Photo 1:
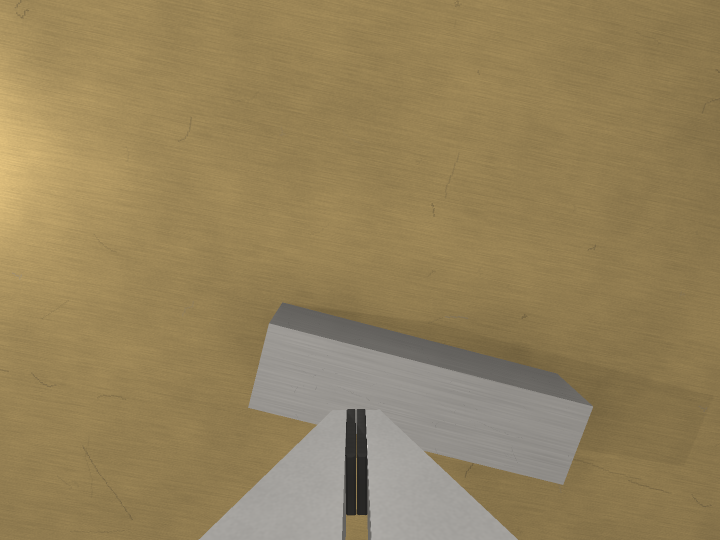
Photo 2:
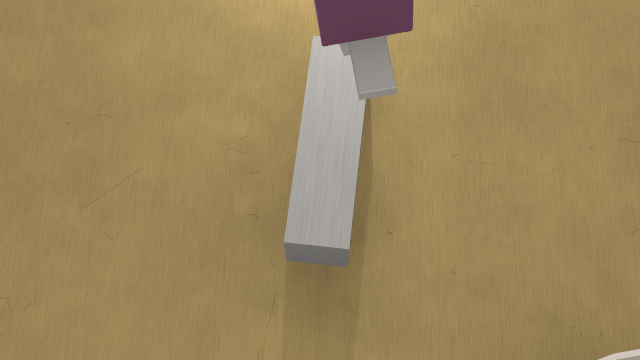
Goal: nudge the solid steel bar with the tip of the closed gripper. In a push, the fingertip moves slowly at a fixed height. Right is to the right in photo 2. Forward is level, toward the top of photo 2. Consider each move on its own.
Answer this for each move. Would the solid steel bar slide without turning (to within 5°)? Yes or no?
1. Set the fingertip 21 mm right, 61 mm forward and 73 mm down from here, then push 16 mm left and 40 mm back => Yes
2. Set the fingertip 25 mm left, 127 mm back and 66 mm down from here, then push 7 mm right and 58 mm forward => Yes
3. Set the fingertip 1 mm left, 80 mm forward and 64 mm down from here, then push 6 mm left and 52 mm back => Yes
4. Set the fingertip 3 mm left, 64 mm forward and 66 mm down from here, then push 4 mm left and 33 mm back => Yes
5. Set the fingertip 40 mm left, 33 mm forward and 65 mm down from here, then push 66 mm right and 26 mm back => No
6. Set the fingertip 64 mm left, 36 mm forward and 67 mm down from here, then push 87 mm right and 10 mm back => No
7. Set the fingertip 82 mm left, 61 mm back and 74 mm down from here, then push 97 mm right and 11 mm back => No
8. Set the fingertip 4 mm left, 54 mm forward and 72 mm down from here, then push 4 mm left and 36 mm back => Yes
